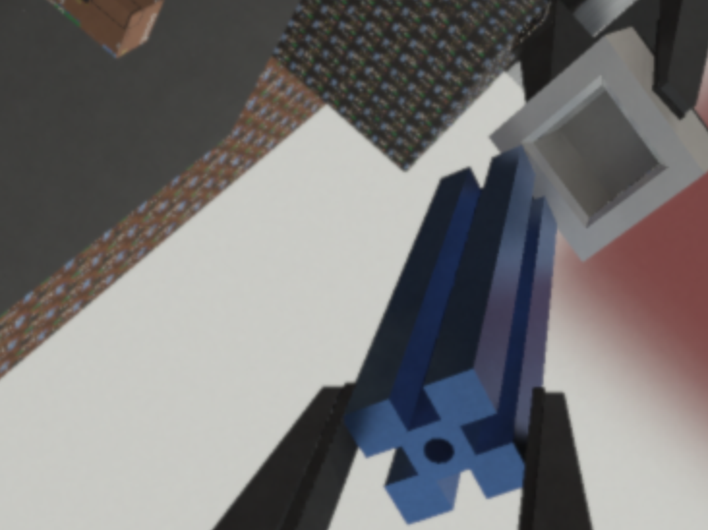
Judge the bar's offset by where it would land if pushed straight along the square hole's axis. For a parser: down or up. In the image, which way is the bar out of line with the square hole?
down
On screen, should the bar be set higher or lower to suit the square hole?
higher
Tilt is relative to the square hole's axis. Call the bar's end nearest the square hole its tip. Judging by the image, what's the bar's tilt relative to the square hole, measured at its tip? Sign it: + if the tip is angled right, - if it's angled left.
-18°
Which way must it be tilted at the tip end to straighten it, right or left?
right
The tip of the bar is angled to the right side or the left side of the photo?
It is angled to the left side.
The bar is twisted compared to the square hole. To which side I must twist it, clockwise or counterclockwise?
Counterclockwise
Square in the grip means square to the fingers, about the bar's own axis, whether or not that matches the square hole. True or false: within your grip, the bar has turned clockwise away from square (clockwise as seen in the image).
False
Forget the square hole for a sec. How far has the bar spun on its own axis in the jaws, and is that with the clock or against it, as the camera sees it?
24 degrees against the clock
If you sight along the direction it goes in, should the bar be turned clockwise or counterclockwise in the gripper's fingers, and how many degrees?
Clockwise, 24 degrees
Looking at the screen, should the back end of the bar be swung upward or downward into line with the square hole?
upward
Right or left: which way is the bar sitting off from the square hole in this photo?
left
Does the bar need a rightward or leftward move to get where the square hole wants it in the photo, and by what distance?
Rightward, 20 mm
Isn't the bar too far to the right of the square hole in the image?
No
